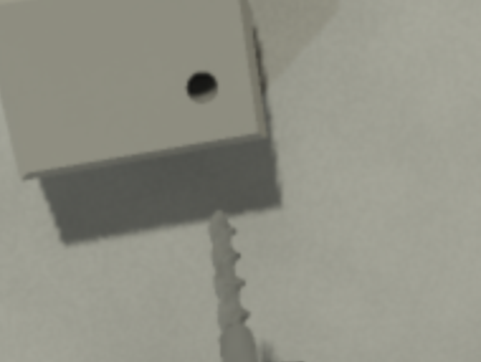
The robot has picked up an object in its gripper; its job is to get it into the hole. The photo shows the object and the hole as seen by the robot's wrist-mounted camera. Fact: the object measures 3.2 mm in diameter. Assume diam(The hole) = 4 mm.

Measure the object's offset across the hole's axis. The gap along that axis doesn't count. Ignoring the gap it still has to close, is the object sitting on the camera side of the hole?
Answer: No
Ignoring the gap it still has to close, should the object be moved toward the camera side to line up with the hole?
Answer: Yes
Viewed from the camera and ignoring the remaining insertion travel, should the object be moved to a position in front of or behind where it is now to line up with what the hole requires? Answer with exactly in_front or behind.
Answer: in_front
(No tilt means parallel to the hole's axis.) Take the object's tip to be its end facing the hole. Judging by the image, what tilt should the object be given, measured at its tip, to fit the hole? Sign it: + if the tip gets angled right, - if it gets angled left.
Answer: -3.5°
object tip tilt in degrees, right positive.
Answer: 3.5
